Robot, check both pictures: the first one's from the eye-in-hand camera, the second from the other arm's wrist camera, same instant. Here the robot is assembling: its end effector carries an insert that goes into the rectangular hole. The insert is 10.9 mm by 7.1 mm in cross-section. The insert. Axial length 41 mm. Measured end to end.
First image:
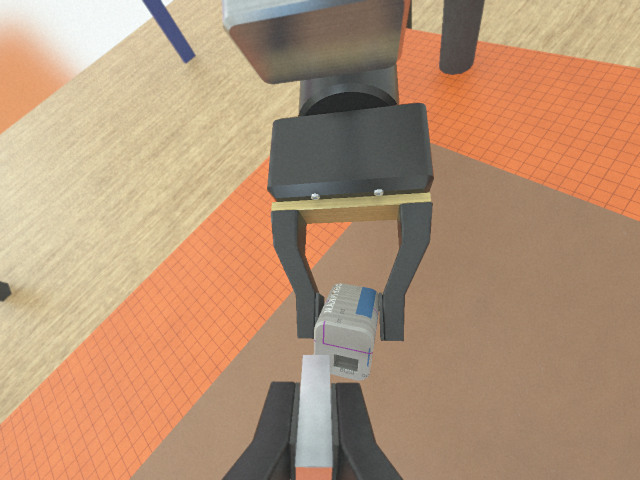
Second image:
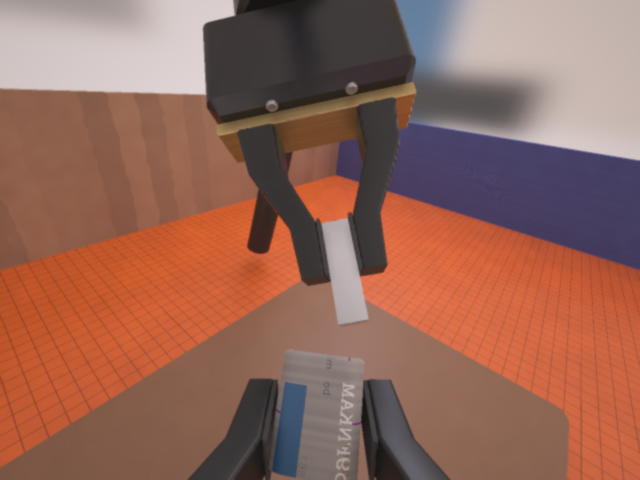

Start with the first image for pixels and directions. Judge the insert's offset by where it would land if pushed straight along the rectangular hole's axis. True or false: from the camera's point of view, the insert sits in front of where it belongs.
True
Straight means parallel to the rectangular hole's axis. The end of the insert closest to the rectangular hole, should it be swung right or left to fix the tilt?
It should be swung right.
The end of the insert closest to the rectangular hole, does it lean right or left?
It leans left.
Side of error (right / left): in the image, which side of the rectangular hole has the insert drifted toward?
Left
